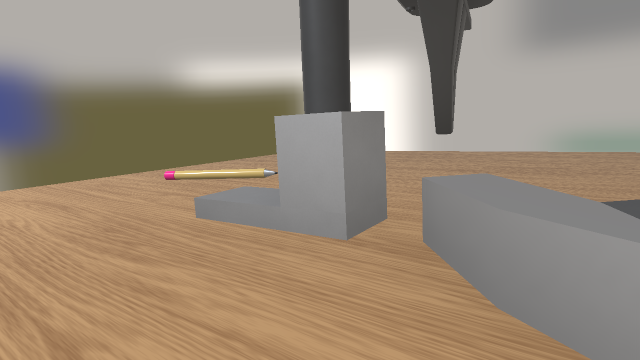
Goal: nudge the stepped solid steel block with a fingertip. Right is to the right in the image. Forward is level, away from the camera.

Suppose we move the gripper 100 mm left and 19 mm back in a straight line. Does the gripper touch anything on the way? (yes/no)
yes
